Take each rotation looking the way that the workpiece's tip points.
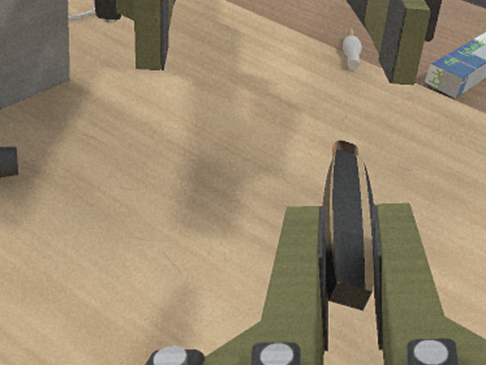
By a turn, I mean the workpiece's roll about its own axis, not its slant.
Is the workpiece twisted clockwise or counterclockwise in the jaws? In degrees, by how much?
22° clockwise
